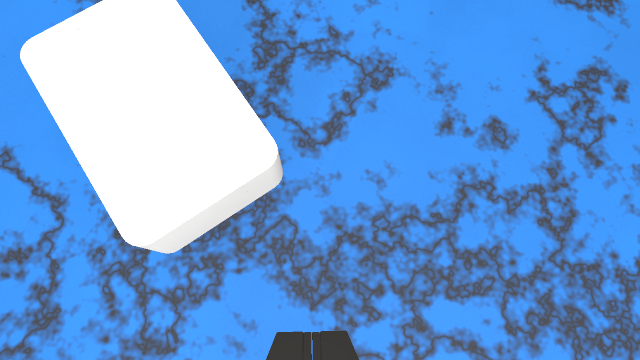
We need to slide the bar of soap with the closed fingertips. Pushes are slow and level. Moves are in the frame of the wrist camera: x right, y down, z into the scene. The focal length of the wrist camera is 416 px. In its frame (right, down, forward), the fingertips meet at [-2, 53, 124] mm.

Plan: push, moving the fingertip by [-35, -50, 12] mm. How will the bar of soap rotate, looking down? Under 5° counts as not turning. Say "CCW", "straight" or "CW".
straight

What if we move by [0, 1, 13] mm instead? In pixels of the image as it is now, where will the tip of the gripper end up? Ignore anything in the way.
[312, 344]

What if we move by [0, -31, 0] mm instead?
[312, 253]
